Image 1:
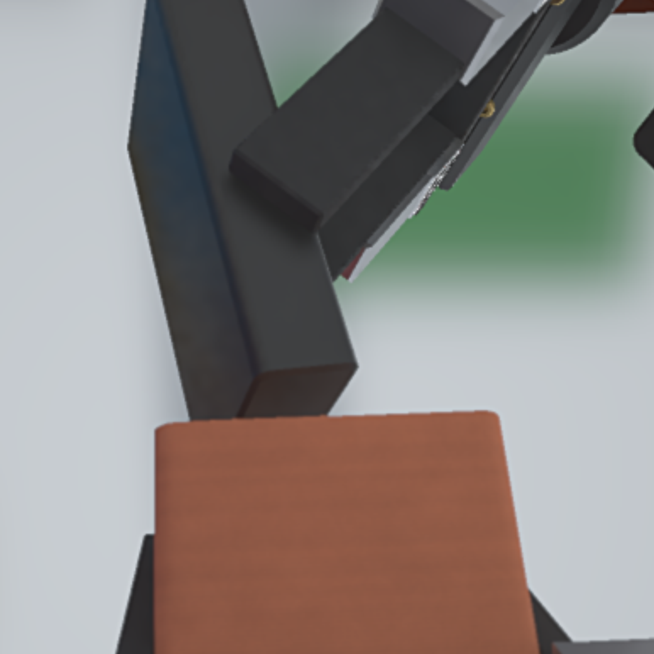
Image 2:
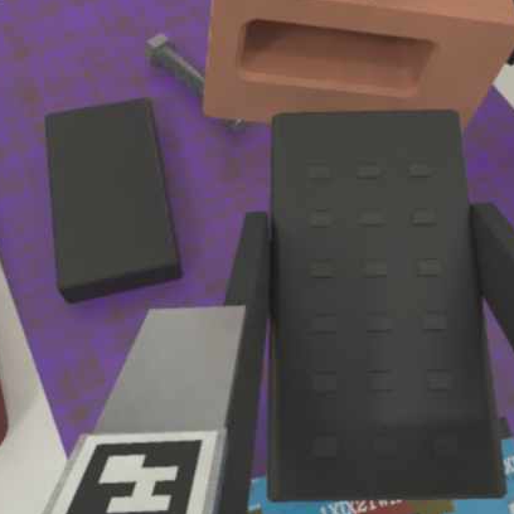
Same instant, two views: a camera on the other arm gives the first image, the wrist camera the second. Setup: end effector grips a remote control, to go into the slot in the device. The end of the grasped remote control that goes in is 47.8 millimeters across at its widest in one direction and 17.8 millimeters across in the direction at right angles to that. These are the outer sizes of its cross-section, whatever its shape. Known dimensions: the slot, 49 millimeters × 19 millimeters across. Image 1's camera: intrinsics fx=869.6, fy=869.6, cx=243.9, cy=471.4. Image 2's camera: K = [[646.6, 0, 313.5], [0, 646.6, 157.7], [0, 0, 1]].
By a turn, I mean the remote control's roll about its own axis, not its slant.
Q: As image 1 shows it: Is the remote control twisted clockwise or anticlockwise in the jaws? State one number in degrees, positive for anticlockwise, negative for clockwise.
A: -0.1
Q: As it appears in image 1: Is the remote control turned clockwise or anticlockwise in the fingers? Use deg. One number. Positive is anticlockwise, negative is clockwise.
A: -0.1
